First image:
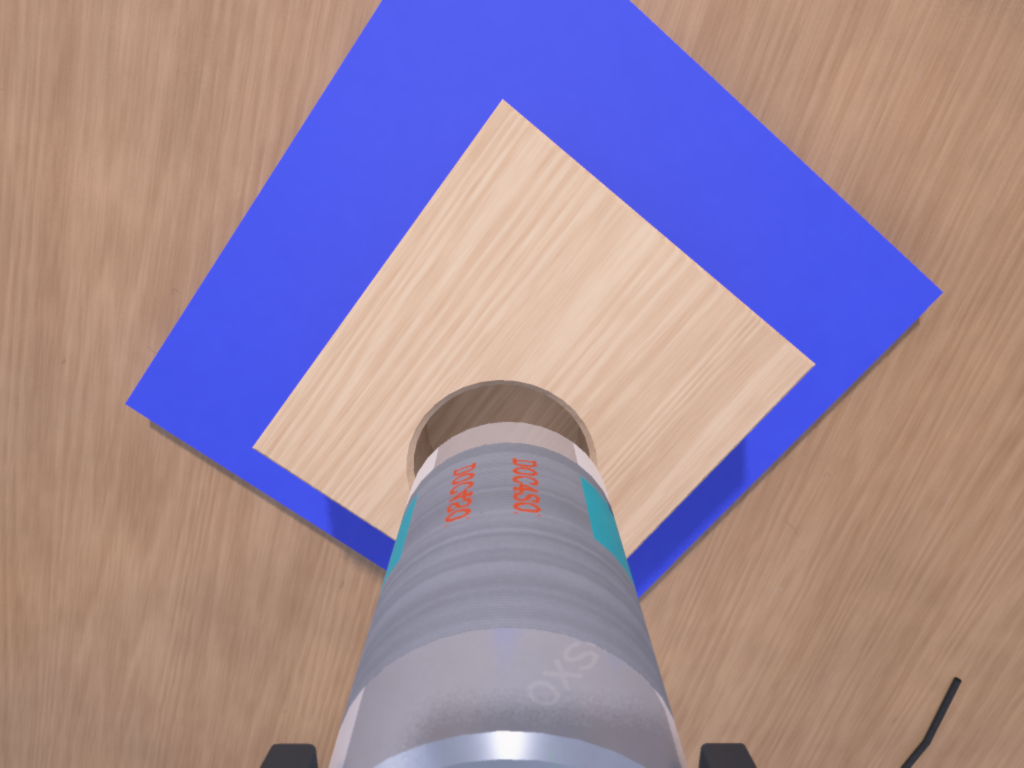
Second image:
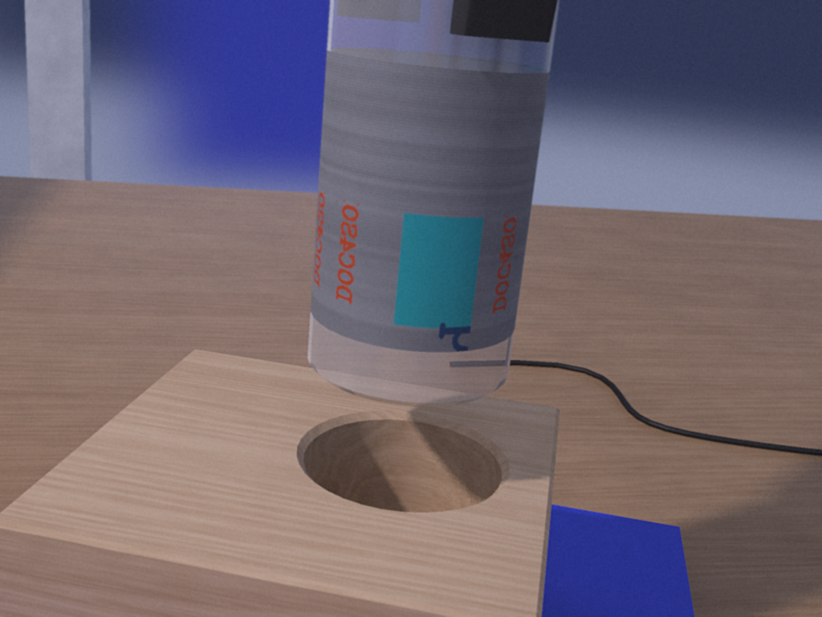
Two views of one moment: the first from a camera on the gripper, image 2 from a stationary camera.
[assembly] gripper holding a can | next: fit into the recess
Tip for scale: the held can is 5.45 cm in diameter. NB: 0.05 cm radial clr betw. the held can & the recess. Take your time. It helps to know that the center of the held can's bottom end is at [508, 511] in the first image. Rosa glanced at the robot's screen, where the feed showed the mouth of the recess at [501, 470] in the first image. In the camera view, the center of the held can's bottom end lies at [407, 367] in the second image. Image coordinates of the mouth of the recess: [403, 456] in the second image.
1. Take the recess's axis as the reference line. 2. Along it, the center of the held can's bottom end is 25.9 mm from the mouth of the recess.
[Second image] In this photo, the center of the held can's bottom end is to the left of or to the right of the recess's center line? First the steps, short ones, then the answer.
Leading end at [407, 367], recess at [403, 456]
Gap along the axis ≈ 25.9 mm
Pushed straight in, it lands at [399, 453]
Its miss has a component of 5.0 px to the left
Scale that way ≈ 3.57 px/mm
Offset = 5.0 / 3.57 = 1.4 mm
Answer: left

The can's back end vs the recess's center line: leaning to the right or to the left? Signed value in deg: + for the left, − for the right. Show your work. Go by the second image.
Leading end at [407, 367]
50 mm back along its center line: [425, 186]
If it were straight, that would be at [425, 186]
The difference has a component of 0.0 px to the left
At about 3.92 px/mm, that's 0.0 / 3.92 = 0.0 mm
Its back end leans asin(0.0 / 50) = 0° that way
Answer: 0

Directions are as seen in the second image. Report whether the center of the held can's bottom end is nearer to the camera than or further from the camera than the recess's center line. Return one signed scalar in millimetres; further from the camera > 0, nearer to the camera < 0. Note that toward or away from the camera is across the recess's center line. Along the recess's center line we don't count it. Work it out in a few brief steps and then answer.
The second image: leading end at [407, 367], recess at [403, 456]
The first image: leading end at [508, 511], recess at [501, 470]
Let g be the gap along the axis, d the offset away from the second image's camera, and s the offset to the right in the second image
s ≈ -1.4 mm
In the second image it looks 23.8 mm out along the axis: 0.89 g + 0.46 d = 23.8
In the first image it looks 2.1 mm across the axis (right is positive): 0.88 d - 0.47 s = 2.1
Solving: g = 25.9 mm, d = 1.6 mm
Answer: 1.6
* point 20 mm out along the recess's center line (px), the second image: [410, 390]
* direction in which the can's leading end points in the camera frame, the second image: [-0.09, 0.94, 0.31]
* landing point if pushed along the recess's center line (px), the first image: [508, 469]
